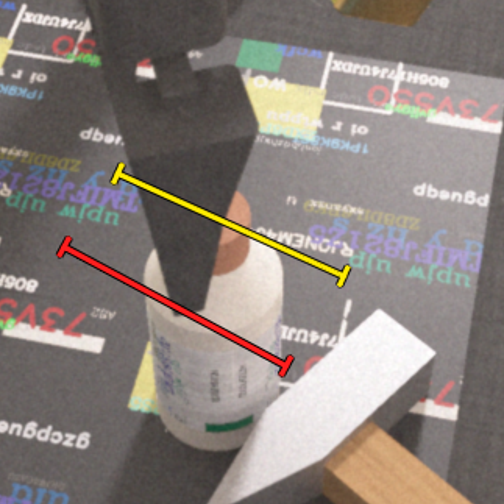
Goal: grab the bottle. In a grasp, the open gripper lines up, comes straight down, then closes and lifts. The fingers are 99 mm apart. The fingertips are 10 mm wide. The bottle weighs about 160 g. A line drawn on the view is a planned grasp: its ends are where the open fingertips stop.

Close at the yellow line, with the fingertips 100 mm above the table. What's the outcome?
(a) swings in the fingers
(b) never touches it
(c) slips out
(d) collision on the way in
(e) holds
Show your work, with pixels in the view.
Open fingertips: (117, 173) and (343, 276)
Way in: clear.
The fingers overlap it by 26 mm from their tips.
They meet a corner or a slope.
That's too steep for friction to hold.
Answer: c
